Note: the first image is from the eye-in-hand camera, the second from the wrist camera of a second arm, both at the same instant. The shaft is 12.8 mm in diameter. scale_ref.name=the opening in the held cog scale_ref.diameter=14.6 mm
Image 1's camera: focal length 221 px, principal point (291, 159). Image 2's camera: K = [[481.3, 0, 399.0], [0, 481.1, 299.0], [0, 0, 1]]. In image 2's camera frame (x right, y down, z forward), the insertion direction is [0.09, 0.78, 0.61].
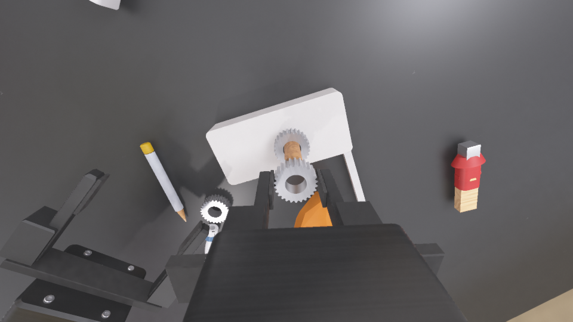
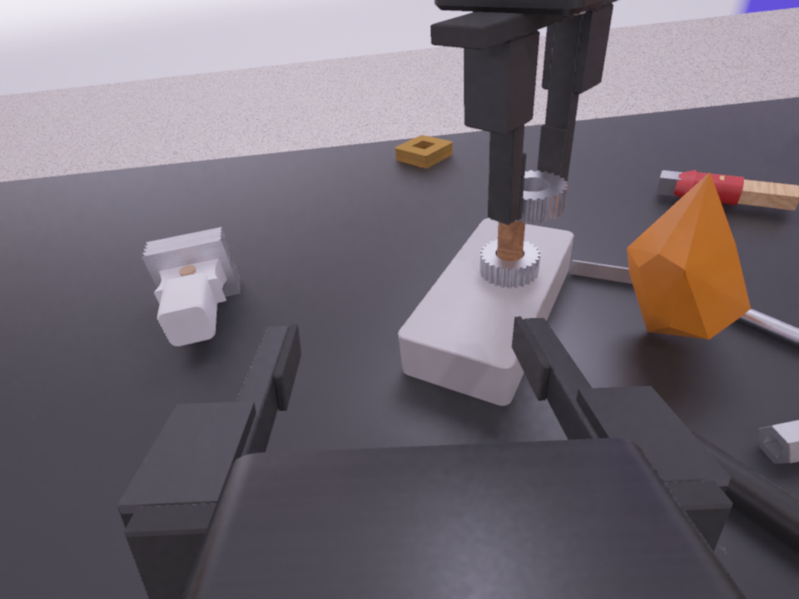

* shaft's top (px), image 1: (293, 164)
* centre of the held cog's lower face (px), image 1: (295, 176)
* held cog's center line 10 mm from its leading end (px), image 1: (295, 183)
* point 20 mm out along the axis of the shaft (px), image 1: (295, 178)
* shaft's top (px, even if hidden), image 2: (512, 205)
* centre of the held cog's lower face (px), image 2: (530, 207)
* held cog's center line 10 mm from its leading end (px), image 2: (532, 186)
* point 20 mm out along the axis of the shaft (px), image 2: (515, 164)
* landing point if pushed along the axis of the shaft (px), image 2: (530, 209)
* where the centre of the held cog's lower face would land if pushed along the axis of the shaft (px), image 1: (294, 175)
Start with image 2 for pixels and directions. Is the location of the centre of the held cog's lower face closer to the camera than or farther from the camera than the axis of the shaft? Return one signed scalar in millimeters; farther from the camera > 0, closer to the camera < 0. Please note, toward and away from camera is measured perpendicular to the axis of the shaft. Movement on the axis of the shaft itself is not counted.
-4.1
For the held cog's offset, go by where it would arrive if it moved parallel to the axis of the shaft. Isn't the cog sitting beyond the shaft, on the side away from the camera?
No
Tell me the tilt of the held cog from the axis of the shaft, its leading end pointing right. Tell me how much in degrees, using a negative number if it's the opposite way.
0.2
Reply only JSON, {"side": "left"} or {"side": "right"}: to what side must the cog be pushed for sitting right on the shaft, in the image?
{"side": "left"}
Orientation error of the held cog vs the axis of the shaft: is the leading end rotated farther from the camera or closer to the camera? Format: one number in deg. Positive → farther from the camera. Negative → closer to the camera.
0.4
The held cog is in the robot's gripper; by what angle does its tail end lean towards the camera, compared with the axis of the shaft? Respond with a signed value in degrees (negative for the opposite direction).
0.4
